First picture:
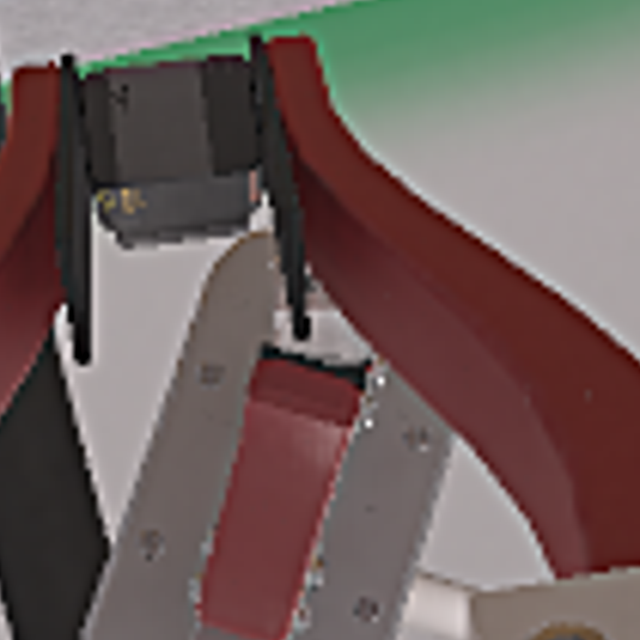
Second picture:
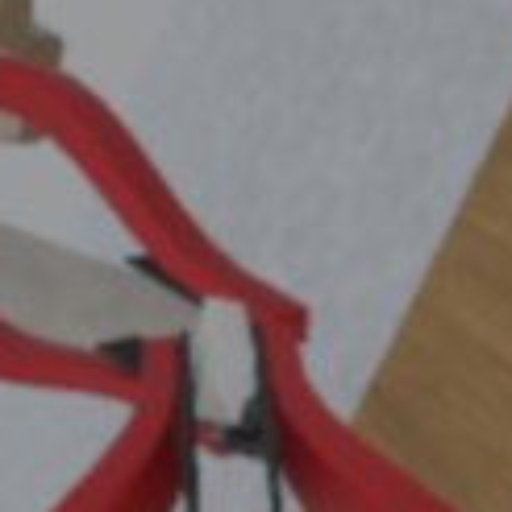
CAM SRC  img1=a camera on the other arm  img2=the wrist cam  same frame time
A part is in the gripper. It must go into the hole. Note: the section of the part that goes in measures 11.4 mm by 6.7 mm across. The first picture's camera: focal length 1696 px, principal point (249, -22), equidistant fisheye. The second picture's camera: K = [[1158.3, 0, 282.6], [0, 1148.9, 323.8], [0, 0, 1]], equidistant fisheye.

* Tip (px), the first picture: (323, 282)
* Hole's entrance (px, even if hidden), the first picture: (179, 200)
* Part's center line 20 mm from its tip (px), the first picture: (322, 329)
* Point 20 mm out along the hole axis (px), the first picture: (185, 255)
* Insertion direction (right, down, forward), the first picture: [0.00, -0.47, -0.88]
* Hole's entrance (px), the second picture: (250, 420)
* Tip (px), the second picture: (217, 329)
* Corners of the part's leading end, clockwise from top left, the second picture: (206, 295), (244, 303), (228, 363), (190, 355)
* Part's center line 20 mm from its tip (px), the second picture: (224, 377)
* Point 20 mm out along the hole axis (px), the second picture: (258, 478)
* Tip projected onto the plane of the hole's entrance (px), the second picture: (217, 328)
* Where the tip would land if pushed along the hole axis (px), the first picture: (323, 281)
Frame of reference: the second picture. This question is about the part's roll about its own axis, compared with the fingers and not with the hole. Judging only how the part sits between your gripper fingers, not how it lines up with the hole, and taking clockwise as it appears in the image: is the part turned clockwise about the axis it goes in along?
Yes
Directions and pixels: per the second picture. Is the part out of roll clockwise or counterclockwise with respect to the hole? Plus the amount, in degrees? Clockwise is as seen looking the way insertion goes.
Counterclockwise, 6 deg
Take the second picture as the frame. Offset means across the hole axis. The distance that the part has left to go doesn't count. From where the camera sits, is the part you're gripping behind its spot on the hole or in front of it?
In front
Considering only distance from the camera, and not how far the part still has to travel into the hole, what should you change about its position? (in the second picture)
Move it farther from the camera
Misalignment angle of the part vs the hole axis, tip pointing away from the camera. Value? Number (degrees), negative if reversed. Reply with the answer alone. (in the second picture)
2
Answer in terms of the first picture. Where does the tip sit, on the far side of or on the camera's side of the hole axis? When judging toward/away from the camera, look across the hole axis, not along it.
Camera's side
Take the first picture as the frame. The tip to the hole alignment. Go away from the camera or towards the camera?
Away
